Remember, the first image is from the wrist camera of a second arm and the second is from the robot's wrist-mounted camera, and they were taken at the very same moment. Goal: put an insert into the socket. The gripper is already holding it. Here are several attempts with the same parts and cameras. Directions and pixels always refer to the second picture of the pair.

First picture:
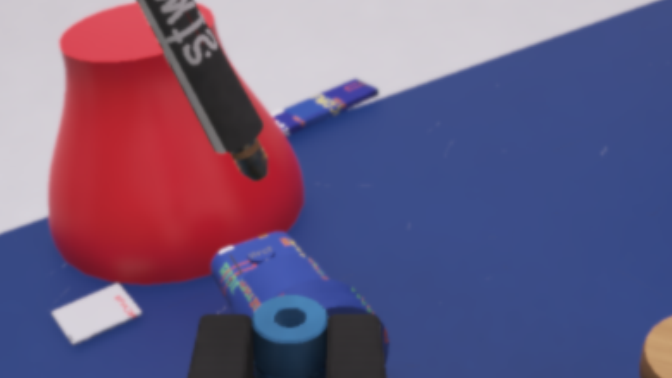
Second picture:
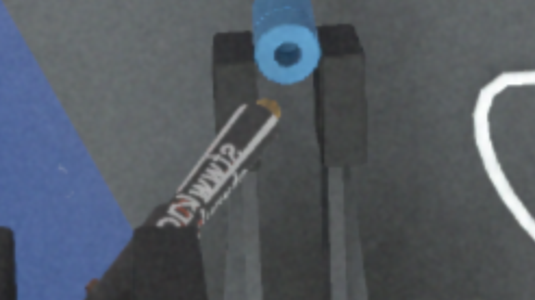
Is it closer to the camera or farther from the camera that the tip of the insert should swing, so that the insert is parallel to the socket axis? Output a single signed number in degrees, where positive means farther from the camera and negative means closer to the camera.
0.1
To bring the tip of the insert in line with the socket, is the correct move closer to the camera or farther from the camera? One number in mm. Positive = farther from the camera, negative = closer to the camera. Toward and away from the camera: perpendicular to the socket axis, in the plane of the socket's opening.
1.9
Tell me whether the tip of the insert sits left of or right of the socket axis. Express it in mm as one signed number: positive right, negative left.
-3.9

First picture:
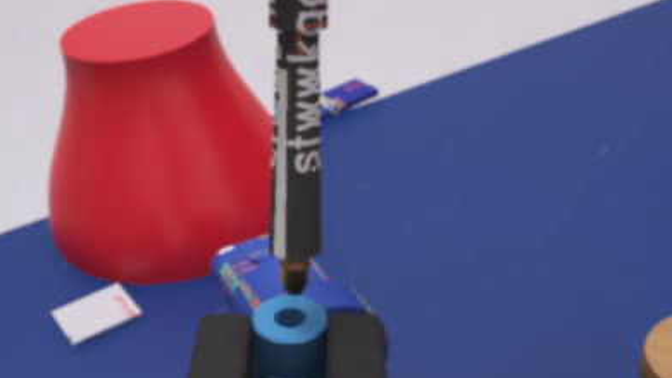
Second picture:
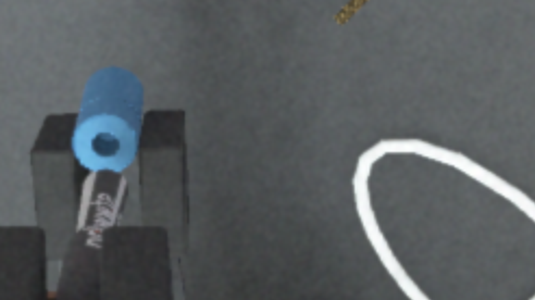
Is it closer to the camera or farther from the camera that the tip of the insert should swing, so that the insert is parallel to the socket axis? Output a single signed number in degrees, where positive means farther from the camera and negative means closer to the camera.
-11.8
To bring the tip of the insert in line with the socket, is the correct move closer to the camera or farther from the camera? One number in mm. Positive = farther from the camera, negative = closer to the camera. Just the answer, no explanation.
-3.0
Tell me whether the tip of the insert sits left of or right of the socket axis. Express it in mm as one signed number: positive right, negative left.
1.6

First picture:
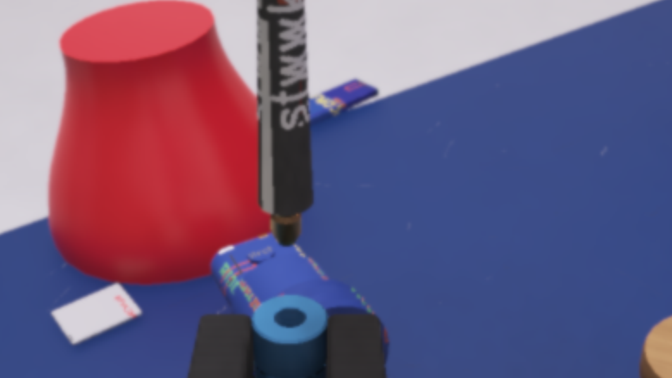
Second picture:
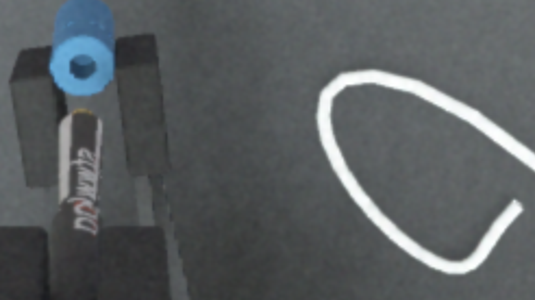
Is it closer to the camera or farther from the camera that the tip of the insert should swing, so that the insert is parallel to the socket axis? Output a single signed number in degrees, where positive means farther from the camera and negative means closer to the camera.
0.0
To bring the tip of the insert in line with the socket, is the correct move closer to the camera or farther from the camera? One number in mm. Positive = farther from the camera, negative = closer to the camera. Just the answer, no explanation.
-2.5
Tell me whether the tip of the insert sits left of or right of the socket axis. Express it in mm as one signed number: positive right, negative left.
0.3

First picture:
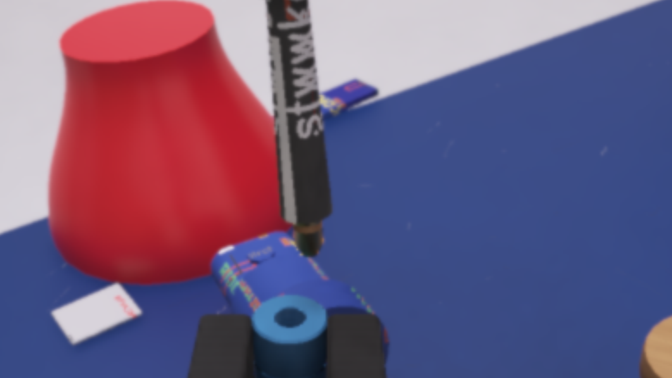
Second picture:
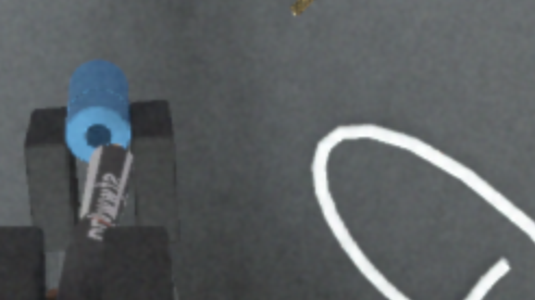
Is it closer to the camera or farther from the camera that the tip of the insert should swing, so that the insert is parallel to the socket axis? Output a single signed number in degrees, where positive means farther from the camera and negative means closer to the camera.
-6.7
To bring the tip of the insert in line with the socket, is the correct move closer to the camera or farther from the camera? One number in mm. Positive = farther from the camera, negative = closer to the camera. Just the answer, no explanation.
2.5
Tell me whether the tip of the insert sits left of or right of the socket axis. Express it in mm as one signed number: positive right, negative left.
3.2
